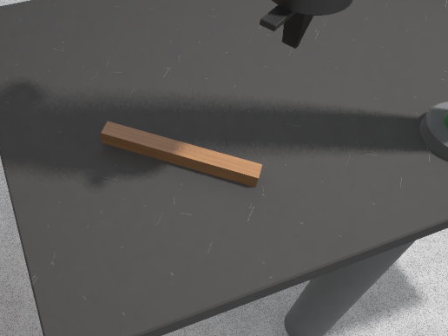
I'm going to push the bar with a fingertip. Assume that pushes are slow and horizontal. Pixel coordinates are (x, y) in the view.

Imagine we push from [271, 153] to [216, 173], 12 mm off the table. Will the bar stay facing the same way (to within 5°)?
No
